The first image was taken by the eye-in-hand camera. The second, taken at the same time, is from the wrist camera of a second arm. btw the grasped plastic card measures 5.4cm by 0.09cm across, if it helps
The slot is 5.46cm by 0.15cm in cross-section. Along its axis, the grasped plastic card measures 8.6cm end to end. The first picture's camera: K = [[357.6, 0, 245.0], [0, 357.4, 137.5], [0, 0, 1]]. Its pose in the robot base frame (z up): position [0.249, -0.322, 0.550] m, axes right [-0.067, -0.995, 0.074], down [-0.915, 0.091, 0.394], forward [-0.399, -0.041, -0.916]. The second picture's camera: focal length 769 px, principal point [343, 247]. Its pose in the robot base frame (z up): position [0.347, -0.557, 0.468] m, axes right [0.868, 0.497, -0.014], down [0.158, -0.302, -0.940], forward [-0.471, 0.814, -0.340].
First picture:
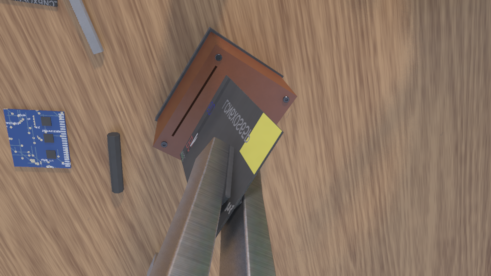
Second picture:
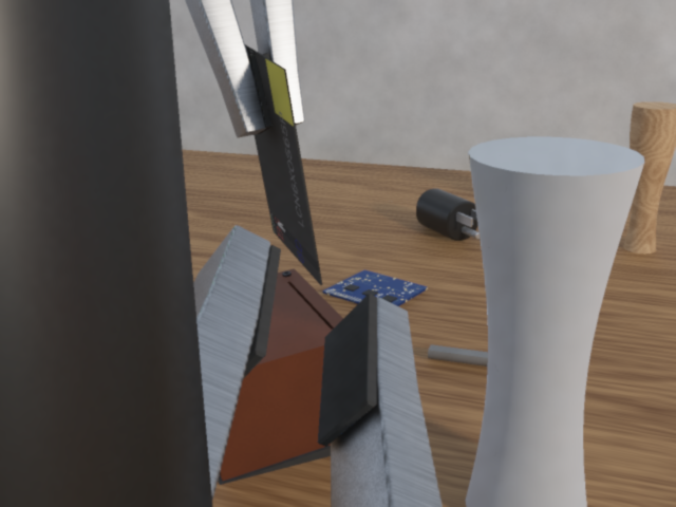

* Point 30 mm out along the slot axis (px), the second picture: [301, 239]
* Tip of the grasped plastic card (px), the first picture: [202, 116]
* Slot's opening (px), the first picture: [193, 102]
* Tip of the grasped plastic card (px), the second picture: [296, 256]
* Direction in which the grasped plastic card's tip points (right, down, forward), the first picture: [-0.27, -0.38, 0.88]
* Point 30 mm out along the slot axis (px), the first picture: [194, 121]

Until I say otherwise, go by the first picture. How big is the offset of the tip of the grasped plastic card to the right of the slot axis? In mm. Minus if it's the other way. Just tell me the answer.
4.9

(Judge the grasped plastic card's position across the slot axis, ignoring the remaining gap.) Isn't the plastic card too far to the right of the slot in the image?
Yes
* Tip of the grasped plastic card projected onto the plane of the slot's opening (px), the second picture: [302, 308]

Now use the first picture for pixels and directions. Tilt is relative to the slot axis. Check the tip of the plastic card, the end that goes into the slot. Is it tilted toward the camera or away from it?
Away from it
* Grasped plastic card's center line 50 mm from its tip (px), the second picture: [275, 145]
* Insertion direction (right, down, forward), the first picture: [-0.15, -0.43, 0.89]
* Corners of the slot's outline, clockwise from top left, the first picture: [214, 66], [216, 67], [174, 135], [172, 134]
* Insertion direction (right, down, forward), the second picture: [0.09, 0.92, 0.37]
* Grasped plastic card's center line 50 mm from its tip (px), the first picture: [221, 152]
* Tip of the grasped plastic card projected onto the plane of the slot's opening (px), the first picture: [201, 101]
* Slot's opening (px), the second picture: [309, 303]

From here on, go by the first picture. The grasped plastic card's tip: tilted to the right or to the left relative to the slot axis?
Left

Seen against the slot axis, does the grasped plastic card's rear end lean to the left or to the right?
Right
